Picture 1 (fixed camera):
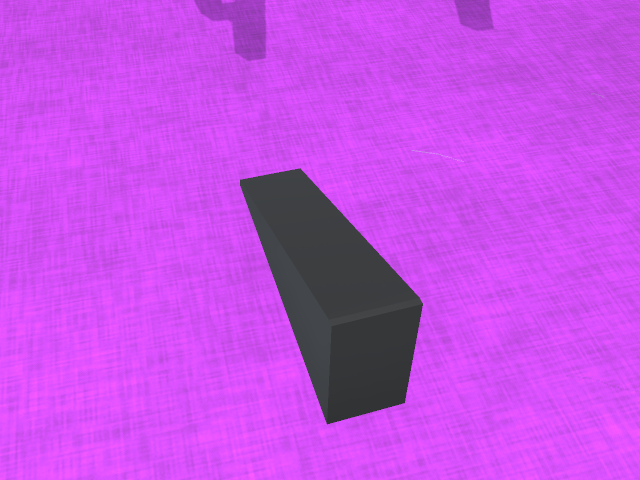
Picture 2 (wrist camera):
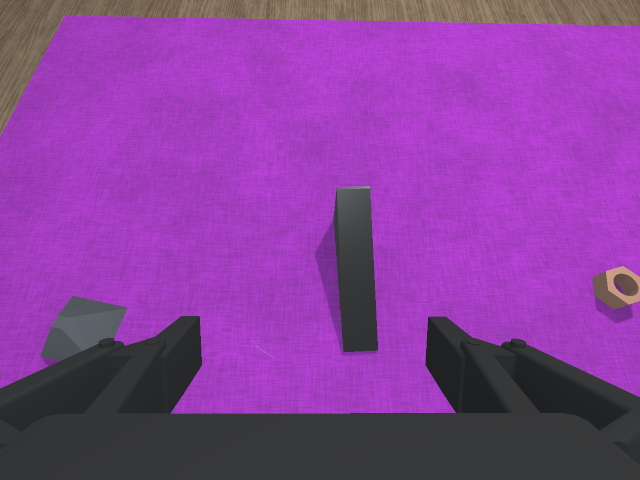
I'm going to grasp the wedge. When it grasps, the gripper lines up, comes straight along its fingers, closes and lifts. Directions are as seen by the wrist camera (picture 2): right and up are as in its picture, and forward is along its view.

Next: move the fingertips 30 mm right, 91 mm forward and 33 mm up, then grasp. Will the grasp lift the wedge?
Yes

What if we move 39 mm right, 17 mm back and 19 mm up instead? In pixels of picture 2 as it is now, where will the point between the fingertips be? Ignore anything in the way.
[418, 303]

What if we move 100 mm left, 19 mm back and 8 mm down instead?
[43, 379]

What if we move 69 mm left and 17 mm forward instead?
[169, 330]

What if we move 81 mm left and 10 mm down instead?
[123, 365]

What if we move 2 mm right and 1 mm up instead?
[319, 338]

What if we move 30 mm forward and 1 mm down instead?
[315, 325]

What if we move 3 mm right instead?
[320, 341]

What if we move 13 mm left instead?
[283, 341]
